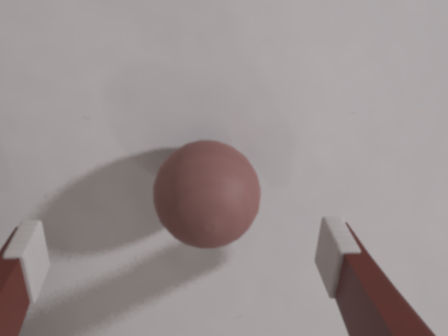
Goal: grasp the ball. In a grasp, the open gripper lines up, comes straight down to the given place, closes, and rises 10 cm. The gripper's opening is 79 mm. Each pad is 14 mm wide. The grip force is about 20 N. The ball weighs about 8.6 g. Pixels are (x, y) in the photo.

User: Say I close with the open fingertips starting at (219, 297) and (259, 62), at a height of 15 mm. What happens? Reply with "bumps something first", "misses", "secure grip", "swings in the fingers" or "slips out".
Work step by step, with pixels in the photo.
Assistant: Way in: clear.
The fingers overlap it by 15 mm from their tips.
Width at the pads: 29 mm
Once gripped, the pads press on it head-on.
Weight: about 8.6 g
Center of mass: (206, 193), 8 mm horizontally from the middle of where it's gripped
The pads can hold that.
Answer: secure grip
